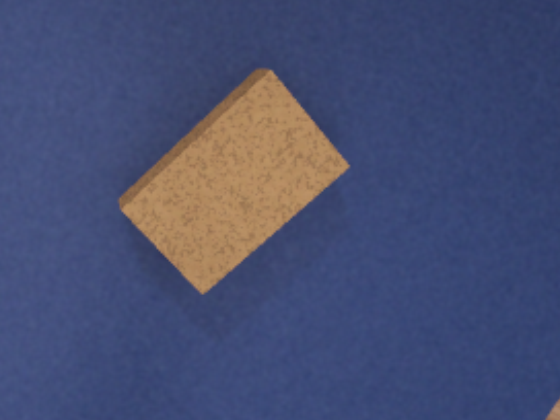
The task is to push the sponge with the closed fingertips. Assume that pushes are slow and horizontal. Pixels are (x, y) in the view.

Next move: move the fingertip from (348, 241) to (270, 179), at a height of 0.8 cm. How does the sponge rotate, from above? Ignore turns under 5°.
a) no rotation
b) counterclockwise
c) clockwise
b
